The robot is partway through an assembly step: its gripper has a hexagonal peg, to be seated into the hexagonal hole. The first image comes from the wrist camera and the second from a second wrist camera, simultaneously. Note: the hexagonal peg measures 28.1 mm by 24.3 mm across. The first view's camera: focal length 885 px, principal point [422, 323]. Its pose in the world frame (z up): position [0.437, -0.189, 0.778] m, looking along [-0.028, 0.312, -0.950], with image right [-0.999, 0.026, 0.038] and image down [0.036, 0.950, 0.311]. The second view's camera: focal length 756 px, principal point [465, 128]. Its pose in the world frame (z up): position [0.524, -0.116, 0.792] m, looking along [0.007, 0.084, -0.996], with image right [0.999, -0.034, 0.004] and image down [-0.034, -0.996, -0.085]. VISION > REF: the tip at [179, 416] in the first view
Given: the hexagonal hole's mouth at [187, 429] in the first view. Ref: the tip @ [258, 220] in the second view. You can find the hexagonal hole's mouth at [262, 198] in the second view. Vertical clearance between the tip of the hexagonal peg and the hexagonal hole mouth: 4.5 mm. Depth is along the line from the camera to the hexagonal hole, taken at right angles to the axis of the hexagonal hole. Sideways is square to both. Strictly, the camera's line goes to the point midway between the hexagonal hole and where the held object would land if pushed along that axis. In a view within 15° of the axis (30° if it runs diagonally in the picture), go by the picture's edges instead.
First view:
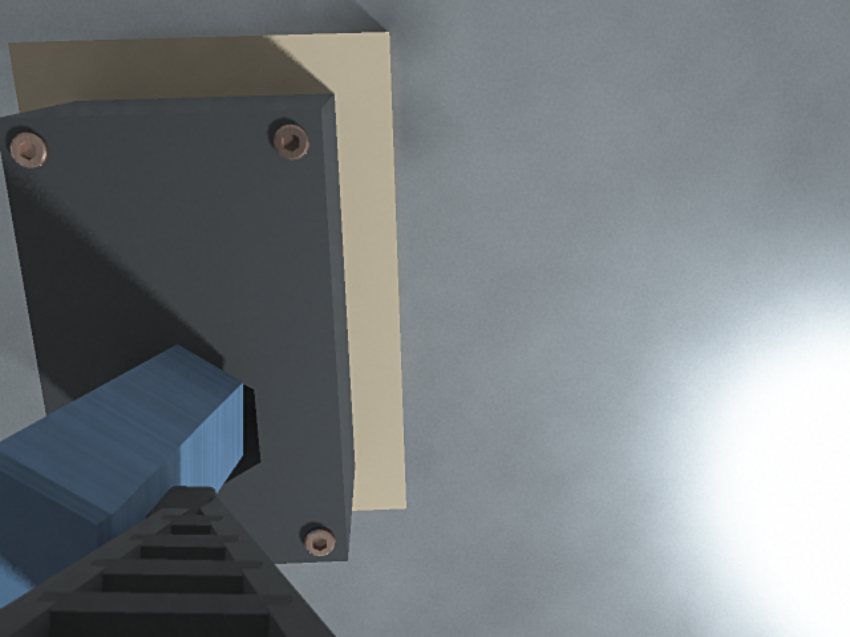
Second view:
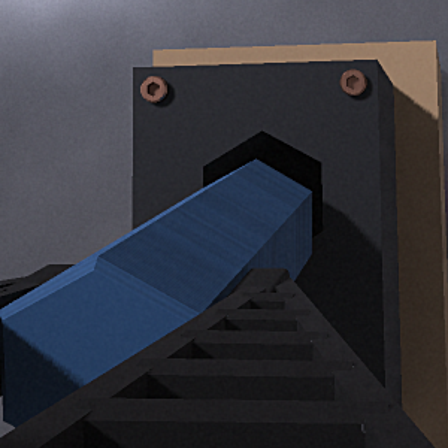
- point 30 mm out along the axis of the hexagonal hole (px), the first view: [148, 506]
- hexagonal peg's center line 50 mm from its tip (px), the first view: [86, 498]
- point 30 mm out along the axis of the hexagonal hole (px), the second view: [221, 200]
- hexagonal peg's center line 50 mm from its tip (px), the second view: [178, 295]
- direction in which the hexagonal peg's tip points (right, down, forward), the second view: [-0.02, -0.12, 0.99]
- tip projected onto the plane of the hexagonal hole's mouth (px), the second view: [263, 219]
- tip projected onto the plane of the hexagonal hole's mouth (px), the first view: [184, 406]

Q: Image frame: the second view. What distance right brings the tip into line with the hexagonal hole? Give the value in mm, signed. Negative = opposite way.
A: -0.2

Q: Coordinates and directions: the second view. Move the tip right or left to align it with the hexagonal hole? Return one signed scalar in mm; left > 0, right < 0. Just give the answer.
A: 0.2

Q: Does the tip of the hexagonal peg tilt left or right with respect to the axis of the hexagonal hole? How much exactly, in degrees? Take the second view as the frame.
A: left, 1°

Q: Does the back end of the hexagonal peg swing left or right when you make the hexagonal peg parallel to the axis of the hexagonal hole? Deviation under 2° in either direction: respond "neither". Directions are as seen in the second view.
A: neither

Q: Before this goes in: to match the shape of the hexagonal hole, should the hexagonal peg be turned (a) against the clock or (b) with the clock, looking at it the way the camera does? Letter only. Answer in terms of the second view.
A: a

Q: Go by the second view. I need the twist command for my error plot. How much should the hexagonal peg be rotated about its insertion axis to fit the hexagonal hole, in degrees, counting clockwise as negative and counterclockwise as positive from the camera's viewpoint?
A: 3°

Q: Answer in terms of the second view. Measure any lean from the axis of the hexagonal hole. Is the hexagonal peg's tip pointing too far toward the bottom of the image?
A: No

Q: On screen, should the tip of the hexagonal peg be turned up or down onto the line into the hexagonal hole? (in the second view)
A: down

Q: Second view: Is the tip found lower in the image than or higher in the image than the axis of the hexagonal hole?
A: lower
